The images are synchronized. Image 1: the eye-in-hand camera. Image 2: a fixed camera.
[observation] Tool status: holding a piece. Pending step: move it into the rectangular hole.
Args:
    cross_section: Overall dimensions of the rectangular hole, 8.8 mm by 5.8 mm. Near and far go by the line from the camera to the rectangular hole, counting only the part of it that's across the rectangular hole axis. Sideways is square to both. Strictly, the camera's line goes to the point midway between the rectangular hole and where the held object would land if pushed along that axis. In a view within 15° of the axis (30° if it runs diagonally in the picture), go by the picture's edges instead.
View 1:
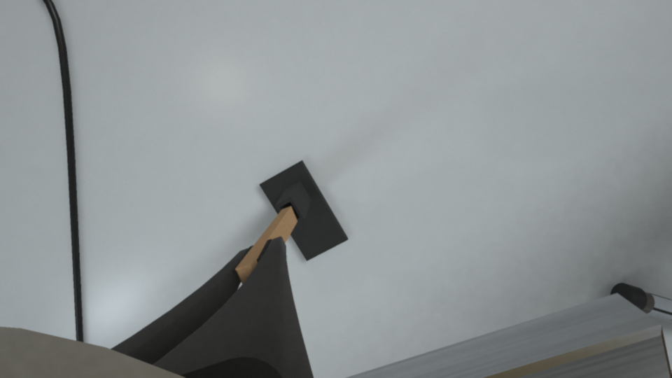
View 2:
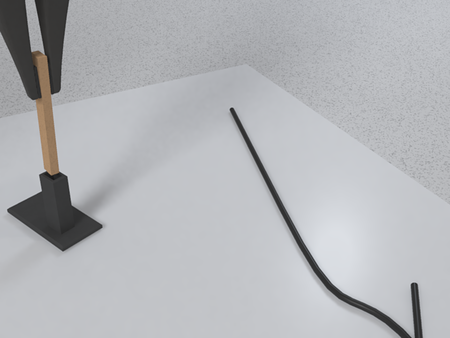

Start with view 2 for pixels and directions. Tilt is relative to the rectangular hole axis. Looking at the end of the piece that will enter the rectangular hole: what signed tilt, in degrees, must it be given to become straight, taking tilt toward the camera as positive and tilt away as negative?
2°
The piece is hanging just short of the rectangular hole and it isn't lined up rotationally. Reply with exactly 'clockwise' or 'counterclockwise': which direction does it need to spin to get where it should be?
counterclockwise
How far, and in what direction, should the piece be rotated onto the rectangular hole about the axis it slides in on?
8 degrees counterclockwise
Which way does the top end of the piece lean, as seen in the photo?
Right
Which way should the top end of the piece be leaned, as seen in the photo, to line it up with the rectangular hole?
Left
